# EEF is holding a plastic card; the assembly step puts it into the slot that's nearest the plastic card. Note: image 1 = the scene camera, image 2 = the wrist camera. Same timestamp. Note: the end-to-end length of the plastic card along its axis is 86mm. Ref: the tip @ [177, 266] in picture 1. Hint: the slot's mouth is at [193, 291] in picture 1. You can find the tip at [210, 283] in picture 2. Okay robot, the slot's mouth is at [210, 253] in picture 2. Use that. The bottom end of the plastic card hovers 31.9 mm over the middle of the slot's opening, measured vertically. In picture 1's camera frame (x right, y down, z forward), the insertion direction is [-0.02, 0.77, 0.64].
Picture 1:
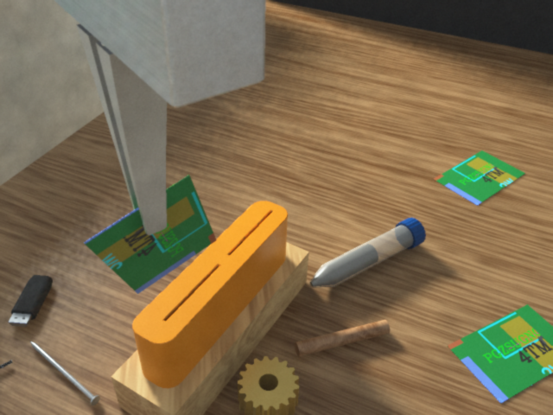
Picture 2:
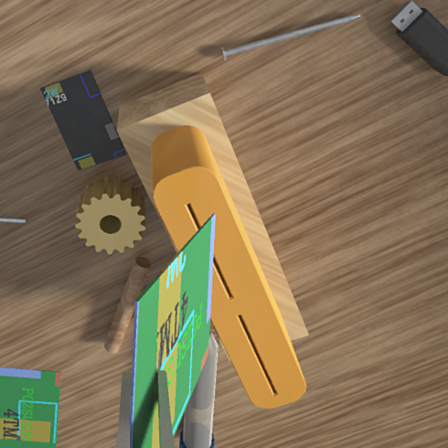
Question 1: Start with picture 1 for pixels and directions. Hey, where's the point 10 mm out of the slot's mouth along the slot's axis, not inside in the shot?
[192, 280]
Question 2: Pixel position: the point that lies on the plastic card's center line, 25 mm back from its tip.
[168, 252]
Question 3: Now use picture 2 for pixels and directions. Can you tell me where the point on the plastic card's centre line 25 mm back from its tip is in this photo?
[195, 310]
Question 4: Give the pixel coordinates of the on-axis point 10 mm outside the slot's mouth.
[213, 267]
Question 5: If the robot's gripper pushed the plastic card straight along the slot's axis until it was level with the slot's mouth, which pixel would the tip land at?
[201, 233]
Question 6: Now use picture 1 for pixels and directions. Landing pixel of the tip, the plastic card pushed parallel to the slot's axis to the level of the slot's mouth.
[182, 302]
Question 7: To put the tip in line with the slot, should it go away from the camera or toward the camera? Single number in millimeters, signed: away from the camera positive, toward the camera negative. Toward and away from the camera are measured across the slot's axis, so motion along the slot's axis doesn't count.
+8.2
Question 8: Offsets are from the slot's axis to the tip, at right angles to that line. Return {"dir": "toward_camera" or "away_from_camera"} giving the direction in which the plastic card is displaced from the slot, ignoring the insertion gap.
{"dir": "toward_camera"}
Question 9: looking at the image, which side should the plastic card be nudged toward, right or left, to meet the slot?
right
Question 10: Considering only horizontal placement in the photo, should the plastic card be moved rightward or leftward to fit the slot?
It should be moved rightward.
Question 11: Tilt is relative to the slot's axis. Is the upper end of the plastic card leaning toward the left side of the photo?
Yes
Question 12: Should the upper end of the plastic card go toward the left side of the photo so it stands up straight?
No
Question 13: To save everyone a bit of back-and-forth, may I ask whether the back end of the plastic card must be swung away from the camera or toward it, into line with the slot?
Away
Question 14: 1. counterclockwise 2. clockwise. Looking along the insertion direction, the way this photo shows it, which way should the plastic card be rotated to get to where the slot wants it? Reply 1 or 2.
1
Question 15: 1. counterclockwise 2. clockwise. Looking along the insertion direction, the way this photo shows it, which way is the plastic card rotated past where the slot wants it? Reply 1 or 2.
2
